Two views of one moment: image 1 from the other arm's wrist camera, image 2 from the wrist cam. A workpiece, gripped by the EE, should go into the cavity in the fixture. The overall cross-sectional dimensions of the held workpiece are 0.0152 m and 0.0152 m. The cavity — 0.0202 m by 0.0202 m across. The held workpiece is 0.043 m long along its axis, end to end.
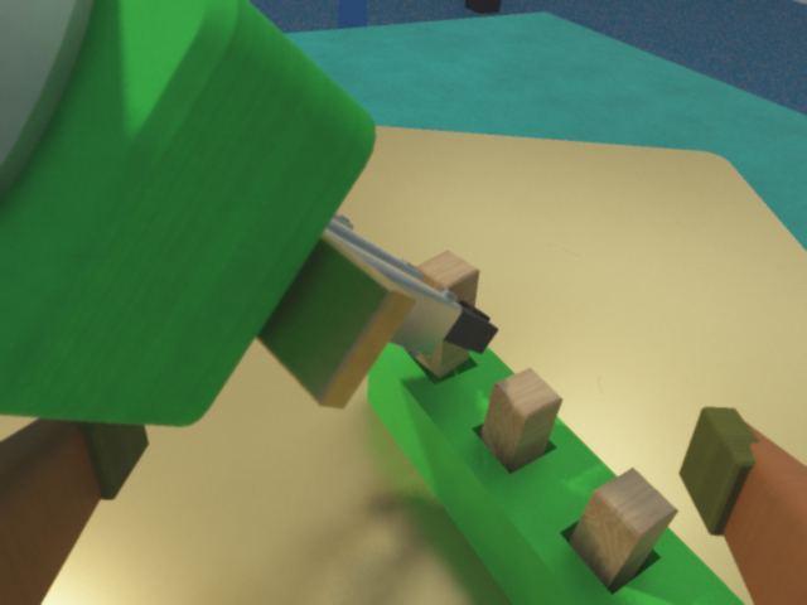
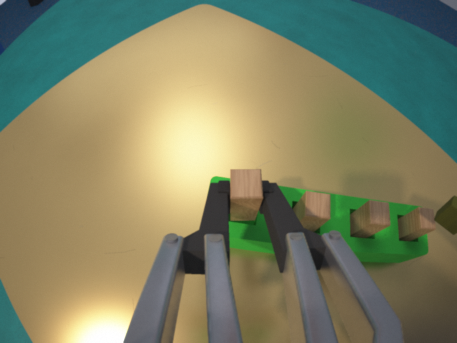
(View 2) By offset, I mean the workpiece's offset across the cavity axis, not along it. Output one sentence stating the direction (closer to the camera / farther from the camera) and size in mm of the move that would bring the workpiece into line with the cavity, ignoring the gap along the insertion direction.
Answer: Move it 1.0 mm farther from the camera.

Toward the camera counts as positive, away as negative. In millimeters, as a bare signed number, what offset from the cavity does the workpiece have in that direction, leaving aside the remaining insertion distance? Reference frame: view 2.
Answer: 1.0

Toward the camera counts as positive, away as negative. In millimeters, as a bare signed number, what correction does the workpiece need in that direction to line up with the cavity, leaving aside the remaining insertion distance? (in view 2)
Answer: -1.0

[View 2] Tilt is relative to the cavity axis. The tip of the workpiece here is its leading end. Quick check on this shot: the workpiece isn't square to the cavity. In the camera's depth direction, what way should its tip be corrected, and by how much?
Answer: Toward the camera, 2°

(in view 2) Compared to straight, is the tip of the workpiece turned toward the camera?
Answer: No

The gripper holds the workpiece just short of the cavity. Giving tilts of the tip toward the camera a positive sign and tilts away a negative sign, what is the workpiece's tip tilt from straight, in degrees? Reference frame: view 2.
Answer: -2°

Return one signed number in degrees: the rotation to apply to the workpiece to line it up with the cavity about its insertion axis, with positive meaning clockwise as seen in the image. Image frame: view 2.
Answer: 10
